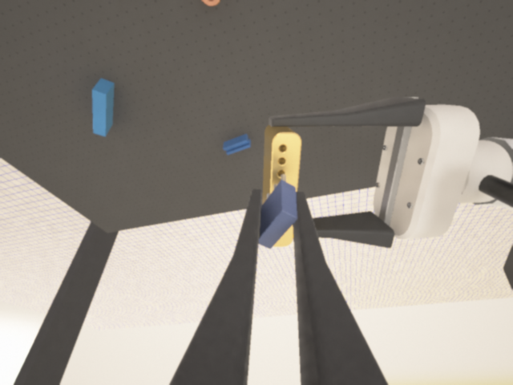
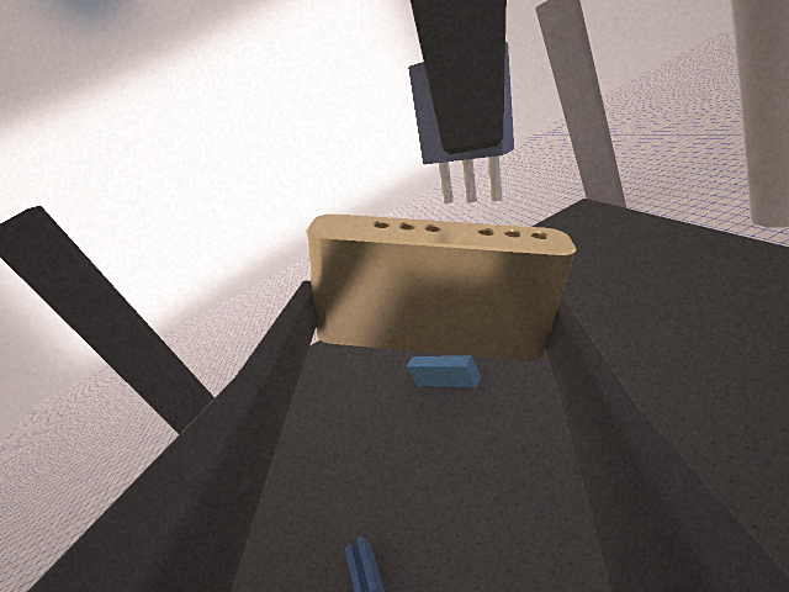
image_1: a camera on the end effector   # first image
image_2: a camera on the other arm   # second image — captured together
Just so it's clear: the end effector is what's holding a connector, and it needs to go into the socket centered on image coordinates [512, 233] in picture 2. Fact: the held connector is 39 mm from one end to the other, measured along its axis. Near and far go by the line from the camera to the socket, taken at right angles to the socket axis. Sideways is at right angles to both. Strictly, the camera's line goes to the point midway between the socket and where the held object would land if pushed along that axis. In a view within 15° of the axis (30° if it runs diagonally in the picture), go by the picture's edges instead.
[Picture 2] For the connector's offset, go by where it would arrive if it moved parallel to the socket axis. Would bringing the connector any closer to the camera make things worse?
No
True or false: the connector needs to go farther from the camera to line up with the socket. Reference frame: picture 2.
False
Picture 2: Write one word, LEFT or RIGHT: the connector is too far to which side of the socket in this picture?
LEFT
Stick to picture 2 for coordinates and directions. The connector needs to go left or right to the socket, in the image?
Right
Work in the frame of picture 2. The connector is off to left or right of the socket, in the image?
Left
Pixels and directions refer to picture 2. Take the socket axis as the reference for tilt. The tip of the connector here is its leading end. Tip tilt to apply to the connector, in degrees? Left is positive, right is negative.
+14°
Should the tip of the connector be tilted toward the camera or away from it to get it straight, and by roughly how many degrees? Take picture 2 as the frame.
Away from the camera, 6°
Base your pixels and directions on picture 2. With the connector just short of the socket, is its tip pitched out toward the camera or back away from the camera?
Out toward the camera
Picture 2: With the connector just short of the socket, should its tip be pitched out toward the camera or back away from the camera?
Back away from the camera
